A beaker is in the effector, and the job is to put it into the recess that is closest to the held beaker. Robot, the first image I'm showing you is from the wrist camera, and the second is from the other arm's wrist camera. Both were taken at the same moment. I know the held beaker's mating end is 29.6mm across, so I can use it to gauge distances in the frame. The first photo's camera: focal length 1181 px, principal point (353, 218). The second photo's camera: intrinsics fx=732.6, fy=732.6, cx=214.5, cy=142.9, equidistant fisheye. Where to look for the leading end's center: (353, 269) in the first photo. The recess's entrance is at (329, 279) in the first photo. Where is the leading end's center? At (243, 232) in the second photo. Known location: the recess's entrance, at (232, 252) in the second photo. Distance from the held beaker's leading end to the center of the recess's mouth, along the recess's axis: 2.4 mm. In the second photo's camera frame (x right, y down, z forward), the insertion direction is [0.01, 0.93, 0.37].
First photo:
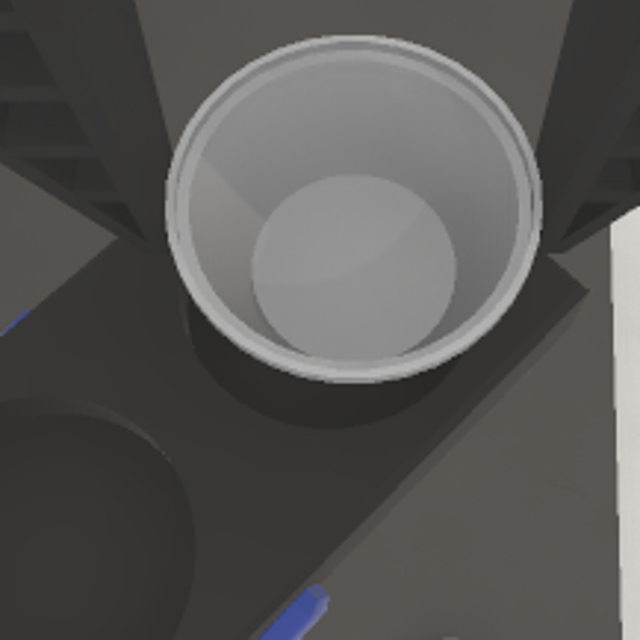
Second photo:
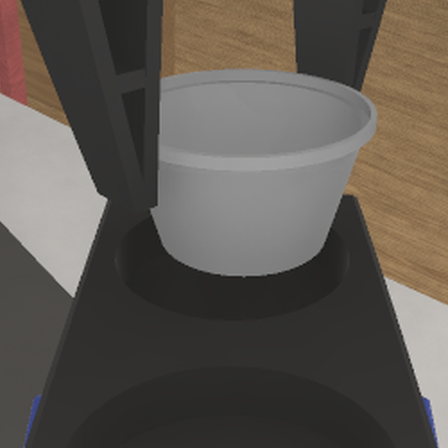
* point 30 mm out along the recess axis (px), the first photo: (324, 188)
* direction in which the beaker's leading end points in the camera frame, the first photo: [0.00, 0.40, 0.92]
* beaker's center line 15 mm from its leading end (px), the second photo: (243, 155)
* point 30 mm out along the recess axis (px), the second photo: (232, 90)
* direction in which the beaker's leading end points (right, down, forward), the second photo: [0.01, 0.93, 0.37]
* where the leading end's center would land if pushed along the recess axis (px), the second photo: (242, 244)
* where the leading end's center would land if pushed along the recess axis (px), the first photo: (353, 275)

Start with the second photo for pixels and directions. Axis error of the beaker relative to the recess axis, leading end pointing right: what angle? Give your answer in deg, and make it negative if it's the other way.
0

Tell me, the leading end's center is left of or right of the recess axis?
right

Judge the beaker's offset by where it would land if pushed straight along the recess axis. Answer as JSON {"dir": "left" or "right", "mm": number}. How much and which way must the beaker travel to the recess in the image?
{"dir": "left", "mm": 1.9}

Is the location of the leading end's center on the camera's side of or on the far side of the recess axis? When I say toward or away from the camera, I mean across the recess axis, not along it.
far side

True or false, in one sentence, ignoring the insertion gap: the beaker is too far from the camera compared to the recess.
True, it is too far from the camera.

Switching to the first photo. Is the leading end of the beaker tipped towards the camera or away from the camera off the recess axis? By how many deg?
0 deg

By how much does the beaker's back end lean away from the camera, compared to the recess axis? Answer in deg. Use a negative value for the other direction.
0
